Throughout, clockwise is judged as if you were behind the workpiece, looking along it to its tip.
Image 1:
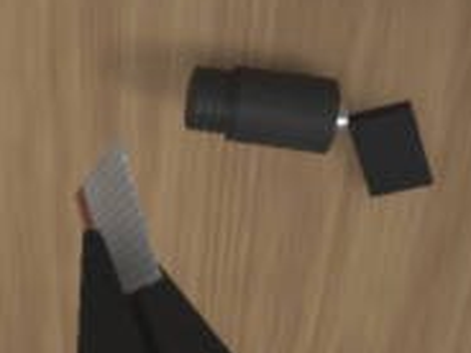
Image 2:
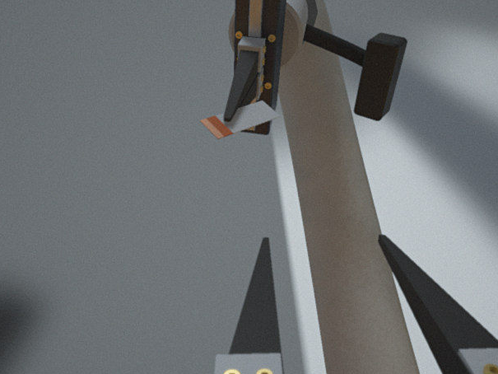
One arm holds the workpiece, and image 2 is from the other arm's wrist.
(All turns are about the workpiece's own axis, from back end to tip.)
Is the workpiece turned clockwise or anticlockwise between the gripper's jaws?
anticlockwise

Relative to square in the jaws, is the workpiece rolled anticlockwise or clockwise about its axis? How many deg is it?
anticlockwise, 12°
